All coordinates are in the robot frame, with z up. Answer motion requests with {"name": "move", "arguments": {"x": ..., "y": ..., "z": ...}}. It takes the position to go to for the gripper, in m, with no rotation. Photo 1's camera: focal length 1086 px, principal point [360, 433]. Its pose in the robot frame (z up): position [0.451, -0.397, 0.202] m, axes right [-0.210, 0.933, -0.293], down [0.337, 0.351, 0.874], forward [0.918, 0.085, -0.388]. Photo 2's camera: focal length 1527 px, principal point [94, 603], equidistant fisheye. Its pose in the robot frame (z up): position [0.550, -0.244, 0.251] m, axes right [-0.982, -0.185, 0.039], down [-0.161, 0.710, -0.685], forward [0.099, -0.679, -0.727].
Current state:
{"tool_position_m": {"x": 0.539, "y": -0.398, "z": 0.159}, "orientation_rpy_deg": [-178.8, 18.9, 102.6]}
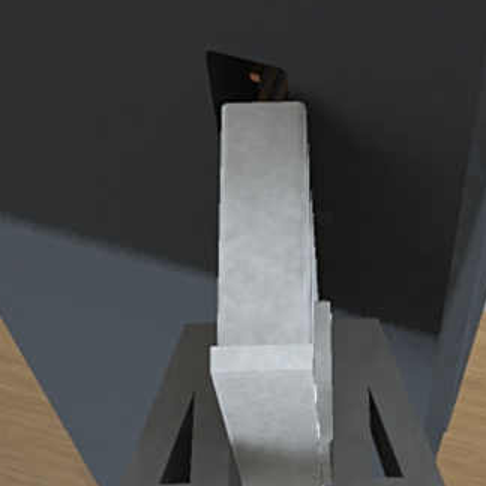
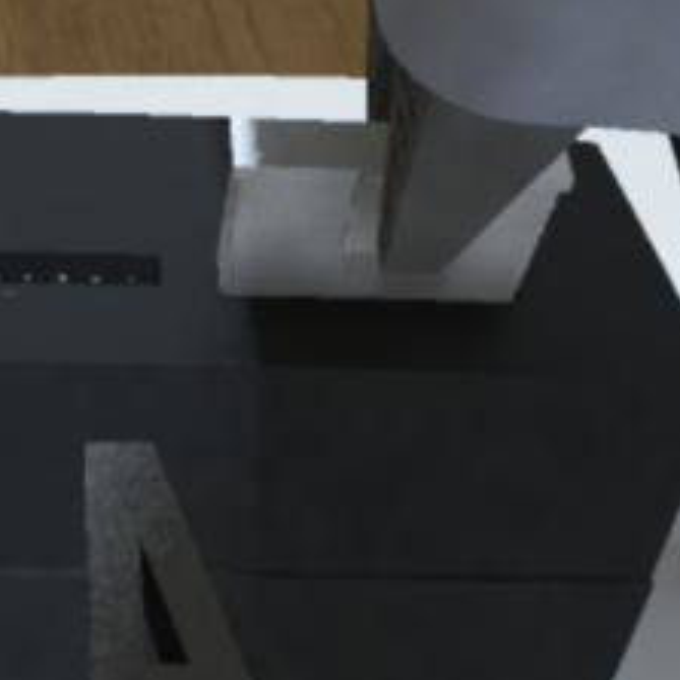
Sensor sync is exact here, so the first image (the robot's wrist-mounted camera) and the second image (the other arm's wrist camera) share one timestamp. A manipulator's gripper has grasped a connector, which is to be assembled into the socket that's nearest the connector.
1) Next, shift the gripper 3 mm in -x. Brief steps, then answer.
Now at {"x": 0.539, "y": -0.398, "z": 0.159}
Move by {"x": -0.003, "y": 0.000, "z": 0.000}
x: 0.539 - 0.003 = 0.536
y: -0.398 + 0.000 = -0.398
z: 0.159 + 0.000 = 0.159
Answer: {"name": "move", "arguments": {"x": 0.536, "y": -0.398, "z": 0.159}}
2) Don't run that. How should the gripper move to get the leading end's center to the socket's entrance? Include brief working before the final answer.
Now at {"x": 0.539, "y": -0.398, "z": 0.159}
Move by {"x": -0.001, "y": -0.002, "z": -0.001}
x: 0.539 - 0.001 = 0.538
y: -0.398 - 0.002 = -0.400
z: 0.159 - 0.001 = 0.158
Answer: {"name": "move", "arguments": {"x": 0.538, "y": -0.400, "z": 0.158}}
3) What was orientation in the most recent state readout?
[-178.8, 18.9, 102.6]
